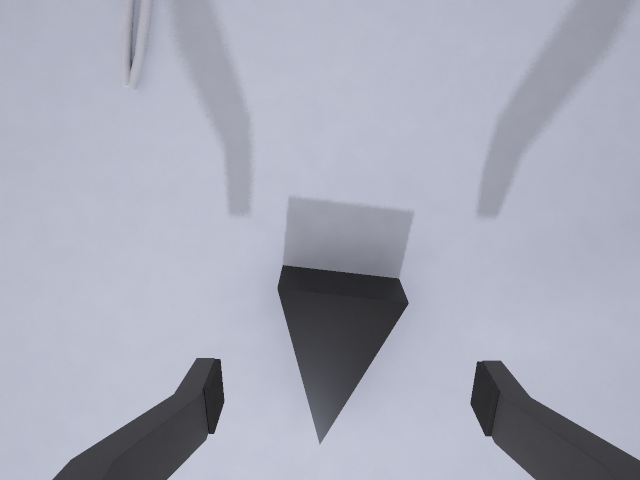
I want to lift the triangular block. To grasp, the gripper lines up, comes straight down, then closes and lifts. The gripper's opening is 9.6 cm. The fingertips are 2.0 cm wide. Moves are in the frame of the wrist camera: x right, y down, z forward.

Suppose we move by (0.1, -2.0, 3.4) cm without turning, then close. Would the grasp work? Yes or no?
Yes
